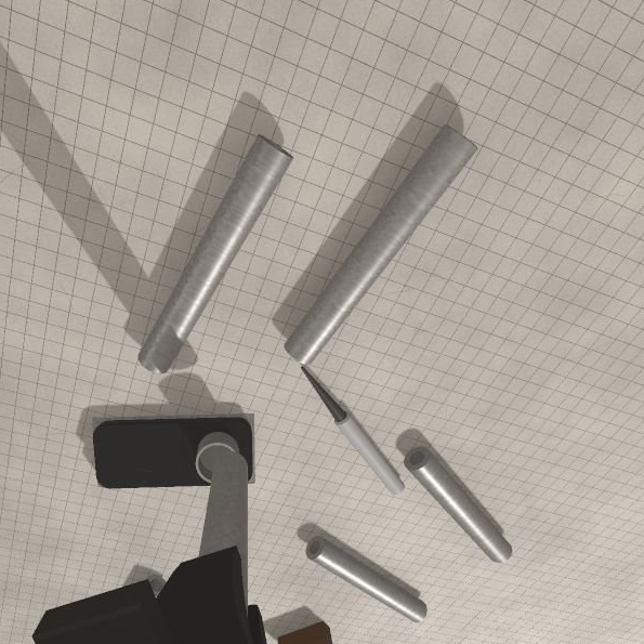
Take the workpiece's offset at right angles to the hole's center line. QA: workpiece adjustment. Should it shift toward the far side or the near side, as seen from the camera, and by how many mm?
Far side, 2.0 mm
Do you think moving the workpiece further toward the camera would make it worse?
Yes
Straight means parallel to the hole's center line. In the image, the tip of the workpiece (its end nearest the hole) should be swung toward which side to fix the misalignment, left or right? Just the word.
left
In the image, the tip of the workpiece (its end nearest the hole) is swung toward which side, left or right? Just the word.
right
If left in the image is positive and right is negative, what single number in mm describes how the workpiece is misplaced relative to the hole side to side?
-6.4 mm
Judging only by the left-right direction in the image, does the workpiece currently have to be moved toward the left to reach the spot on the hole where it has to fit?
Yes
